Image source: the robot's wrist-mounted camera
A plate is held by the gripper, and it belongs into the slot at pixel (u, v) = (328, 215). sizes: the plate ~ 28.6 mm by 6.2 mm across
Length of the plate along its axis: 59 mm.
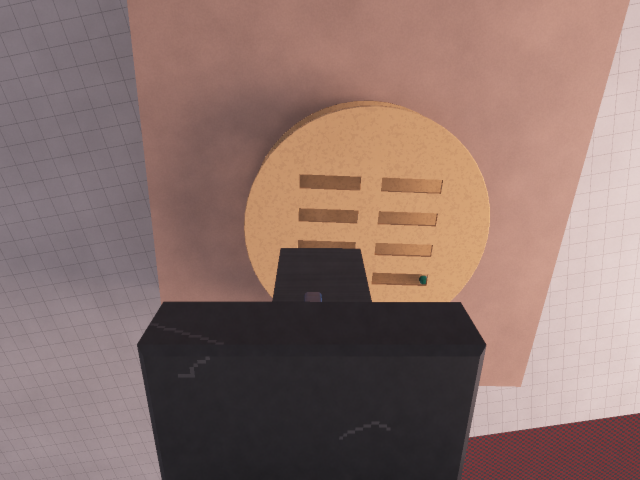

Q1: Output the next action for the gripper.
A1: Tilt the plate's back end 3° to the near side, pivoting on its tip. Shift the plate 4.4 mm right and 6.2 mm to the far side. Then push it straight in.
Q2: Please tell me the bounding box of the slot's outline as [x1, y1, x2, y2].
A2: [298, 208, 358, 223]
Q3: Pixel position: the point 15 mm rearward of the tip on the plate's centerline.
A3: (321, 276)
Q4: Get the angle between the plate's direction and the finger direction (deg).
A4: 3°
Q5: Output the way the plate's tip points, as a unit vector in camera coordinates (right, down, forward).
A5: [-0.01, -0.43, 0.90]
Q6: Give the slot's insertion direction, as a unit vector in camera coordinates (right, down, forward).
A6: [-0.01, -0.39, 0.92]
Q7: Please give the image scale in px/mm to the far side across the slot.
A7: 1.9
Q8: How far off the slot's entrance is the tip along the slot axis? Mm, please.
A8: 59.3 mm
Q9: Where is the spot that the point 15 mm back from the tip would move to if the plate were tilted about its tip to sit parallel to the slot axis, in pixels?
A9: (321, 274)
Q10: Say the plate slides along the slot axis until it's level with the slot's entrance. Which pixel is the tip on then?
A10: (318, 204)
